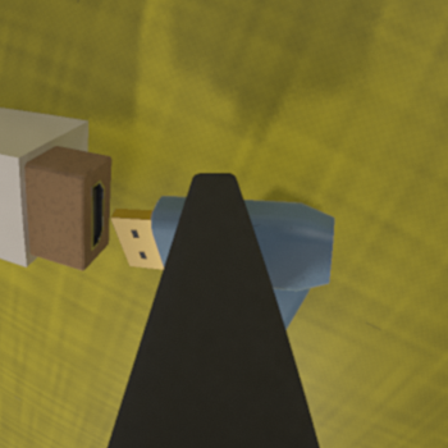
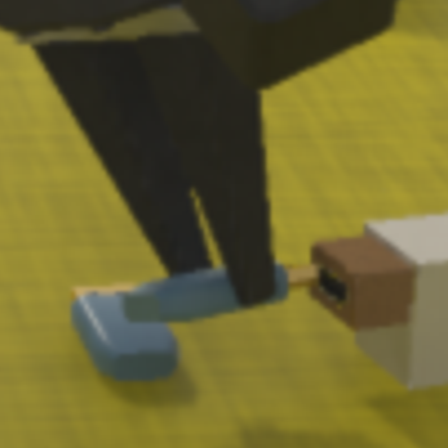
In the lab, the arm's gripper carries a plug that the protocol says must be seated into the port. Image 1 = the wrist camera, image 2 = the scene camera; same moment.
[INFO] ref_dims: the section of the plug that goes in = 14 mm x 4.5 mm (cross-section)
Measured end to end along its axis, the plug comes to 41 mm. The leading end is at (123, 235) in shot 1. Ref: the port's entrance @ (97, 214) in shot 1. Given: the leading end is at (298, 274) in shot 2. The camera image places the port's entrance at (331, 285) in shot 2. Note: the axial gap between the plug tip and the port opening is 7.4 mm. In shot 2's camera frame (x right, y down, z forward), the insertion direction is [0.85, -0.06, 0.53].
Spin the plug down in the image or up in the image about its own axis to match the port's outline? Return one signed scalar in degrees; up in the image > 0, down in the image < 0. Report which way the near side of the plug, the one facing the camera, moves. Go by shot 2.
-19
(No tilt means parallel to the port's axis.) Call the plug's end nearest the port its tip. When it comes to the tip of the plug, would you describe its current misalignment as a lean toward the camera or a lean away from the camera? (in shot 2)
Away
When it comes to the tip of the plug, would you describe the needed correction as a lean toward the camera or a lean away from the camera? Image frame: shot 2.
Toward
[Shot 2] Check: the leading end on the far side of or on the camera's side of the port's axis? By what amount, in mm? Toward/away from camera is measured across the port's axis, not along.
0 mm
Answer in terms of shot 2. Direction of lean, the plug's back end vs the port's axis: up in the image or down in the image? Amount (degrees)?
down, 4°
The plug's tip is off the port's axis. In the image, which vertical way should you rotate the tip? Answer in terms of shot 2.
Down
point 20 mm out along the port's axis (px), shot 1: (187, 237)
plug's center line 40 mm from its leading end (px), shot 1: (326, 251)
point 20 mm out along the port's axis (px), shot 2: (247, 296)
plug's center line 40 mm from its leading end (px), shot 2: (145, 307)
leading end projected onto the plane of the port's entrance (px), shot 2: (329, 270)
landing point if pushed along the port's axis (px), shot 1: (91, 226)
